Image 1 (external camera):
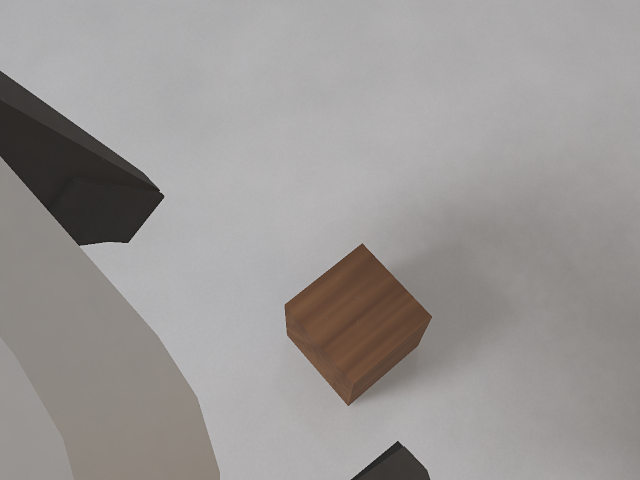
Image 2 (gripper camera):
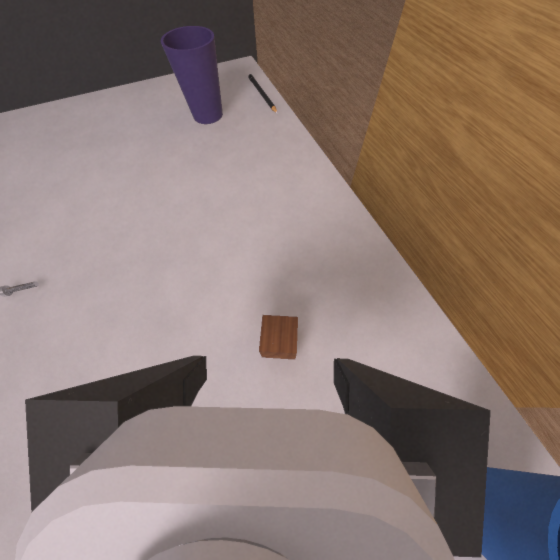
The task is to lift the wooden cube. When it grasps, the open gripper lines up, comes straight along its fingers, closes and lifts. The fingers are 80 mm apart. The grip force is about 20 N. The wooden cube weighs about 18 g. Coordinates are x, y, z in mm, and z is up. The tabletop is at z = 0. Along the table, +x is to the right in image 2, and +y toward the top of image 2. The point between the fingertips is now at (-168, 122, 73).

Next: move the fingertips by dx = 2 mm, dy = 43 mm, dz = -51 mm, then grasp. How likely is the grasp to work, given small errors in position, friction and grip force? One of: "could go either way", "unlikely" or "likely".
likely

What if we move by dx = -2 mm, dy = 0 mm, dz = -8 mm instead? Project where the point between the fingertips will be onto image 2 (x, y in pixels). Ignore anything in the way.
(267, 370)

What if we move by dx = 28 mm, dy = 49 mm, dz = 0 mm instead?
(310, 297)

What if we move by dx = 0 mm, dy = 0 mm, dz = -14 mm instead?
(270, 371)

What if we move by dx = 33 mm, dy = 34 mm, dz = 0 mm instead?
(318, 316)

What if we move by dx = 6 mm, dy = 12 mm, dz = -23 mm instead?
(280, 355)

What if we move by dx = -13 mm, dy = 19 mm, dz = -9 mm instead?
(252, 342)

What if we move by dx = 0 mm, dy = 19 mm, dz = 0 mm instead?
(270, 339)
